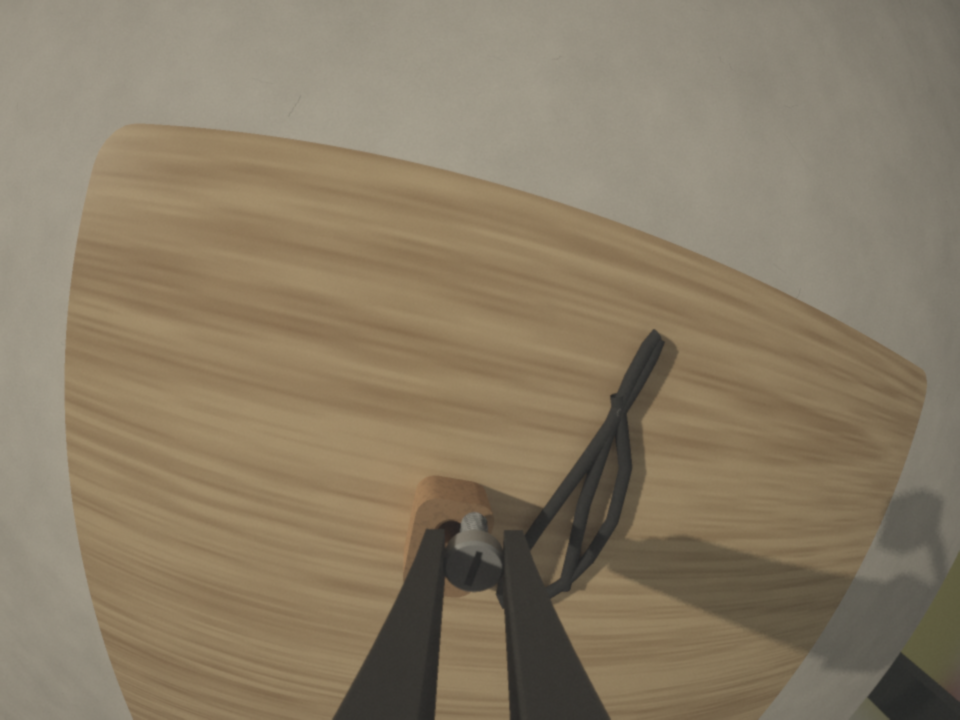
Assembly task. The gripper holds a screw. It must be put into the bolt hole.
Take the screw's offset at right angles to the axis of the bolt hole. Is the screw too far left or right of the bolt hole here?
right

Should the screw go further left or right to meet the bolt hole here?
left

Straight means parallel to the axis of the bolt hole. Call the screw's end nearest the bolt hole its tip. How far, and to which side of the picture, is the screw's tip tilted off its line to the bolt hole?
6° to the right

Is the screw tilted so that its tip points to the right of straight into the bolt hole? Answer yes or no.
yes

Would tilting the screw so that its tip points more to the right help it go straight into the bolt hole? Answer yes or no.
no

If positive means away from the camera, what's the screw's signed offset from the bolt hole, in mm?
-5 mm

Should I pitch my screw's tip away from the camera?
No.

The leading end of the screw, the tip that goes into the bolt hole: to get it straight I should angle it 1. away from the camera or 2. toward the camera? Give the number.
2
